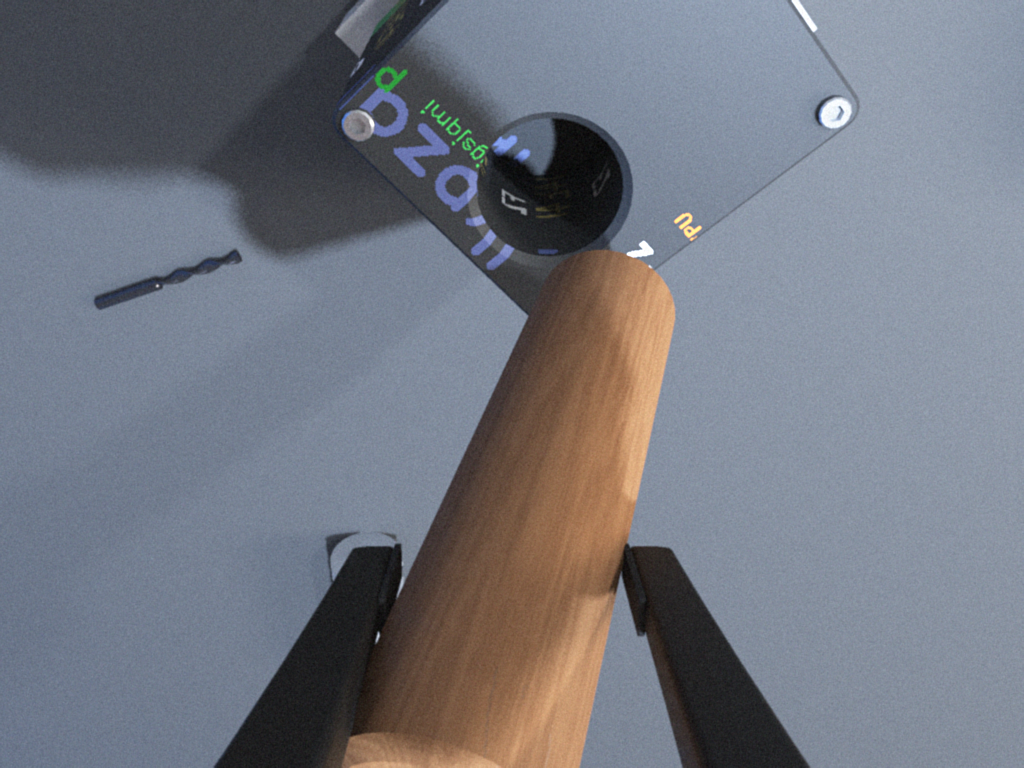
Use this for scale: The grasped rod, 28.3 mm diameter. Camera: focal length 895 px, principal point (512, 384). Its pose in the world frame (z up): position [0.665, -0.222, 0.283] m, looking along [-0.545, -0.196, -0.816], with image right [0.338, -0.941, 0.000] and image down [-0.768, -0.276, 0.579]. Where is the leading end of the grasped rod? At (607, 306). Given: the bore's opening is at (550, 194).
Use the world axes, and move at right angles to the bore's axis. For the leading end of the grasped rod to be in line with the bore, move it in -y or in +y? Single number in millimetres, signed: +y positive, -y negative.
15

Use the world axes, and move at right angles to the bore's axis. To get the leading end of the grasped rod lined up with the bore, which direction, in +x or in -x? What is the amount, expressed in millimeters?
8 mm +x

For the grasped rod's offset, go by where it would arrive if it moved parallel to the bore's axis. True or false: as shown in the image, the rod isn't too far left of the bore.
True

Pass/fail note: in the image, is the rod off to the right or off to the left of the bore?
Off to the right

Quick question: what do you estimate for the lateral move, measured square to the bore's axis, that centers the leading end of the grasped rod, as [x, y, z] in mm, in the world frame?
[8.3, 15.0, 0.0]

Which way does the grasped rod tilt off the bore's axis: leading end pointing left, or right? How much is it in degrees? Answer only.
15° right

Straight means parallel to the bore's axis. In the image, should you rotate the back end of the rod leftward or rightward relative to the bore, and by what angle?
Rightward, 15°

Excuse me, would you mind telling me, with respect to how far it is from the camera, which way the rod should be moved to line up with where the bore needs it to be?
Nearer the camera

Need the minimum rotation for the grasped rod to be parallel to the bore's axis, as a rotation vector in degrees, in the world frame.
[14, 6, 0]

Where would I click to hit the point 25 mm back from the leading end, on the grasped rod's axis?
(584, 374)

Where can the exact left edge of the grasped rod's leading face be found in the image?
(551, 307)

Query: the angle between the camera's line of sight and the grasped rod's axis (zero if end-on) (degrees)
32

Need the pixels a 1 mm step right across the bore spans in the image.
4.4

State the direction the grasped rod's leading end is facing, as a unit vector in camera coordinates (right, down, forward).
[0.25, -0.57, 0.78]

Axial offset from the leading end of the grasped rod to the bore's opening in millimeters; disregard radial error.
28 mm

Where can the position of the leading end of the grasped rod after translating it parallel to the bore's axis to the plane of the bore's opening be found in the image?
(597, 245)

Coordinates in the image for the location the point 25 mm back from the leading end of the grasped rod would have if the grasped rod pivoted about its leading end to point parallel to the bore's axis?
(619, 375)

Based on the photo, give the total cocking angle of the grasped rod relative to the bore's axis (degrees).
15
